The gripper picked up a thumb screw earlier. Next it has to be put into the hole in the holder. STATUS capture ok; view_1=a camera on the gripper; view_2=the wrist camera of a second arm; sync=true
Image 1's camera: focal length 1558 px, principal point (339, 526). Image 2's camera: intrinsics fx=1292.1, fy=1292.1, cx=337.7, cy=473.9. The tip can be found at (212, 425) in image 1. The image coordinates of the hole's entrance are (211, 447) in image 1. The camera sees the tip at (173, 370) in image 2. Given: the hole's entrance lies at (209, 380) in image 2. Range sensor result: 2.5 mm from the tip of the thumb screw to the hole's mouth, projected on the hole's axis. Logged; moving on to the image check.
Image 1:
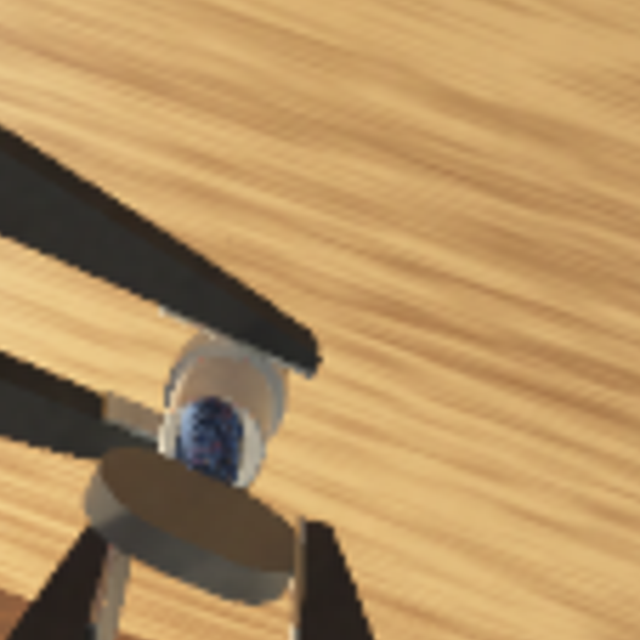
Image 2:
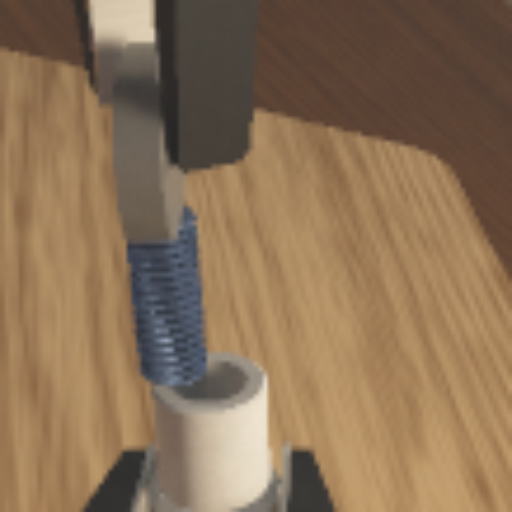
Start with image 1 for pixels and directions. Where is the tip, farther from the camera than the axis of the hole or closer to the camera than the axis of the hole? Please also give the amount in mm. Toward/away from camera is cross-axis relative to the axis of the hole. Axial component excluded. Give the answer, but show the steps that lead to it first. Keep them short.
Image 1: tip at (212, 425), hole at (211, 447)
Image 2: tip at (173, 370), hole at (209, 380)
Let g be the gap along the axis, d the offset away from image 1's camera, and s the offset to the right in image 1
s ≈ -0.7 mm
In image 1 it looks -2.7 mm out along the axis: 0.43 g + 0.9 d = -2.7
In image 2 it looks 1.4 mm out along the axis: 0.84 g + 0.06 d + 0.54 s = 1.4
Solving: g = 2.4 mm, d = -4.2 mm
Final answer: closer, 4.2 mm
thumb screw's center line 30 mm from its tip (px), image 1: (192, 537)
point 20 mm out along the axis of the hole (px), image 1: (192, 518)
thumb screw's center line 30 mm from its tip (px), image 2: (150, 116)
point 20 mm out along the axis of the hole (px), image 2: (200, 226)
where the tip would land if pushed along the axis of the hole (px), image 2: (174, 387)
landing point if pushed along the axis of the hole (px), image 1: (214, 417)
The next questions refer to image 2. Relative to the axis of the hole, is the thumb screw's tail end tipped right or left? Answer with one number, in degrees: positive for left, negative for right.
1
